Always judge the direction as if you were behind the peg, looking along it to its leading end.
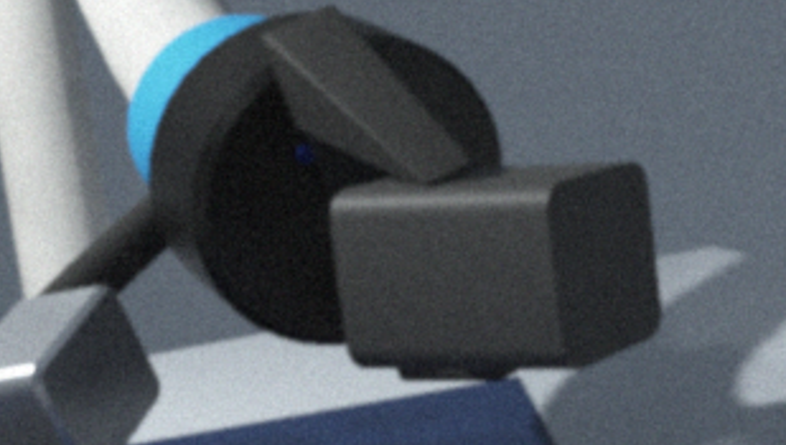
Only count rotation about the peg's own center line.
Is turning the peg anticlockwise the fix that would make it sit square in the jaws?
No
